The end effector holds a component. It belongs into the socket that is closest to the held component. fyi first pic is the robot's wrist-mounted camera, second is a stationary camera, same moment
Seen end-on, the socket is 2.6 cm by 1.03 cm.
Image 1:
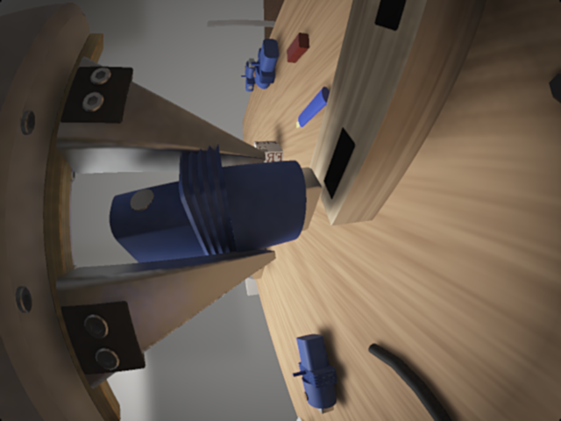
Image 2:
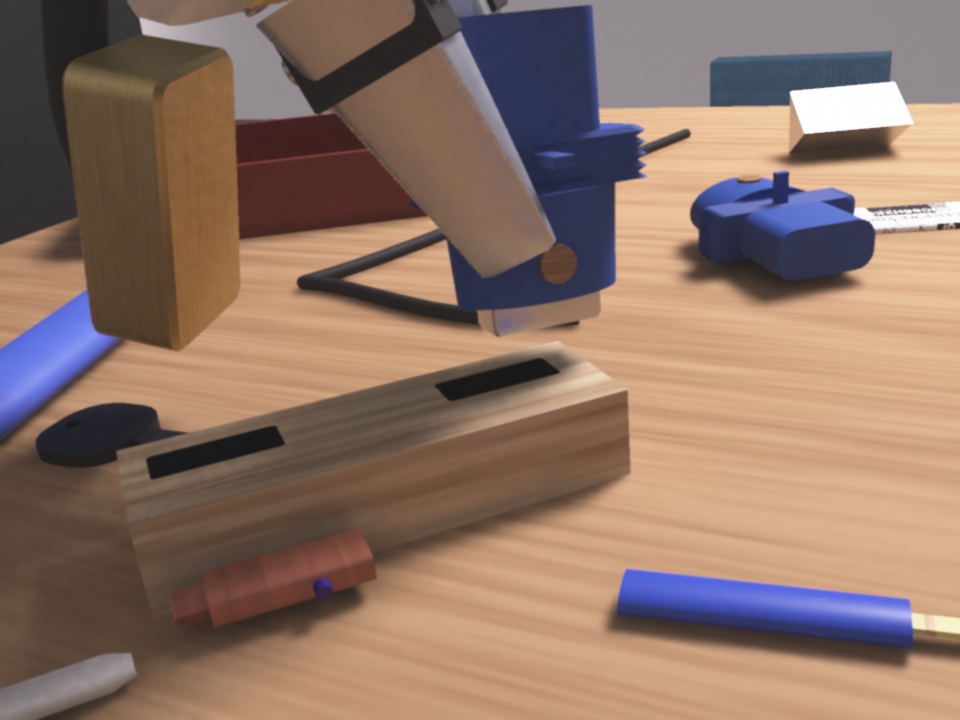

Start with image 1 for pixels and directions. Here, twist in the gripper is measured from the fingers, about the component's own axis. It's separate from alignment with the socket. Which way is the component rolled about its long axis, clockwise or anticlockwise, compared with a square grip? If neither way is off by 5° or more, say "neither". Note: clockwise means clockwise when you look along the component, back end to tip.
anticlockwise
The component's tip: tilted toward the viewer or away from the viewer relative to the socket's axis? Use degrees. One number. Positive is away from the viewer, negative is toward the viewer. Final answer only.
3
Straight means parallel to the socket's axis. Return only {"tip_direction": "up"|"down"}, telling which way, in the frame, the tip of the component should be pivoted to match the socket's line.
{"tip_direction": "down"}
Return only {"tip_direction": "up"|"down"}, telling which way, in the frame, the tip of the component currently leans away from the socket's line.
{"tip_direction": "up"}
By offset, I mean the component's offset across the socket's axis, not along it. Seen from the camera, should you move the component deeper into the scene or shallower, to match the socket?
Shallower
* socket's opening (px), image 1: (337, 165)
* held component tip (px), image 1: (309, 200)
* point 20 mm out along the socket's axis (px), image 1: (281, 167)
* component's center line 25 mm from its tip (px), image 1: (241, 213)
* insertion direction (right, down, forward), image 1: [0.97, -0.09, 0.21]
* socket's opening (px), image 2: (497, 378)
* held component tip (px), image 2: (540, 321)
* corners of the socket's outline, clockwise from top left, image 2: (432, 384), (541, 357), (562, 372), (449, 402)
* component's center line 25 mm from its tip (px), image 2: (530, 208)
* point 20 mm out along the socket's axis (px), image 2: (489, 291)
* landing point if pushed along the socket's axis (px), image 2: (543, 358)
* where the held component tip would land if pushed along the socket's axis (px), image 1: (330, 199)
